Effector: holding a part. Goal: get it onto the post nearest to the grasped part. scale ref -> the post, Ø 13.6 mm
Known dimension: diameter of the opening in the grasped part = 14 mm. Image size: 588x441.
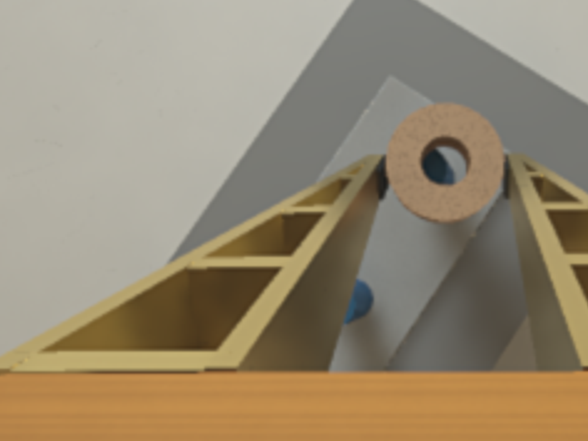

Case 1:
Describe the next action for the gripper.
Tilt the part's top 8° to the left, pivoting on its lower end. Shift the part 5.8 mm to the left and 0.9 mm toward the top of the picture. Then guide it straight on.
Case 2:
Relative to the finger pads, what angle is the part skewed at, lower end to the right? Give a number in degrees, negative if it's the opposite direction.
-4
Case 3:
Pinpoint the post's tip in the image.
(425, 168)
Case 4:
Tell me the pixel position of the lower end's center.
(443, 169)
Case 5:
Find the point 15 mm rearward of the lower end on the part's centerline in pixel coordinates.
(445, 162)
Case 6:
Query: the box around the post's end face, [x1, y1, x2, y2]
[404, 146, 447, 189]
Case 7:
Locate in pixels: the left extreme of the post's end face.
(404, 168)
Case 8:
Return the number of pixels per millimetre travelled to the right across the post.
3.2
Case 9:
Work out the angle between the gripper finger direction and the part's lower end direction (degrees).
25°
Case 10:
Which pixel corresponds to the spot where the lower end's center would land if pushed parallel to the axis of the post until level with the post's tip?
(444, 170)
